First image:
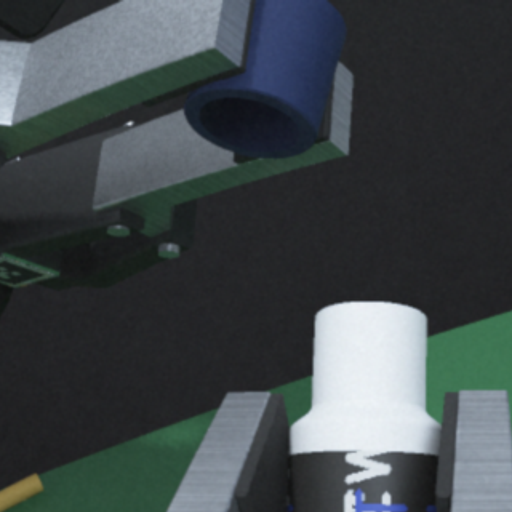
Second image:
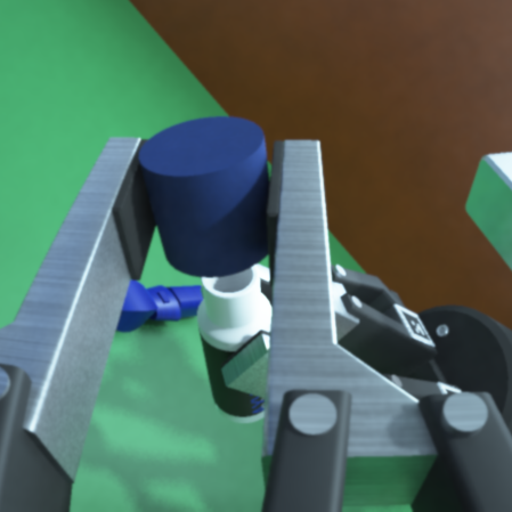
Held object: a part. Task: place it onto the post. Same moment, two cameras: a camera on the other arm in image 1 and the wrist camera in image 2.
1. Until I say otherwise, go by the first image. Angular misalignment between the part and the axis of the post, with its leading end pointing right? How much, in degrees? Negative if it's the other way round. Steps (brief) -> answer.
Leading end at x=249, y=126
10 mm back along its center line: x=266, y=71
If it were straight, that would be at x=256, y=69
The difference has a component of 10.3 px right
At about 6.6 px/mm, that's 10.3 / 6.6 = 1.6 mm
Its tail end leans asin(1.6 / 10) = 9° that way, so its leading end points left
Final answer: -9
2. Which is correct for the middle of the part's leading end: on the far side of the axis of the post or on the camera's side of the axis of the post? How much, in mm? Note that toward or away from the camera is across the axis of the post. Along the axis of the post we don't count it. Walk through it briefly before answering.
The first image: leading end at x=249, y=126, post at x=371, y=317
The second image: leading end at x=220, y=241, post at x=229, y=275
Let g be the gap along the axis, d the offset away from the first image's camera, and s the offset to the right in the first image
s ≈ -18.4 mm
In the first image it looks 27.7 mm out along the axis: 0.96 g - 0.26 d - 0.02 s = 27.7
In the second image it looks -1.0 mm across the axis (right is positive): -0.92 d - 0.39 s = -1.0
Solving: g = 30.9 mm, d = 8.9 mm
Final answer: far side, 8.9 mm
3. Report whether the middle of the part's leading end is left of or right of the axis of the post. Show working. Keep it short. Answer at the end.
Leading end at x=249, y=126, post at x=371, y=317
Gap along the axis ≈ 30.7 mm
Pushed straight on, it lands at x=229, y=328
Its miss has a component of 141.1 px left
Scale that way ≈ 7.68 px/mm
Offset = 141.1 / 7.68 = 18.4 mm
Final answer: left
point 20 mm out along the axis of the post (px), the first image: x=377, y=172
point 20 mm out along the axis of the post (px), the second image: x=223, y=212
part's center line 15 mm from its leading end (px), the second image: x=205, y=167
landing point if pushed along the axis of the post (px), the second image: x=233, y=344
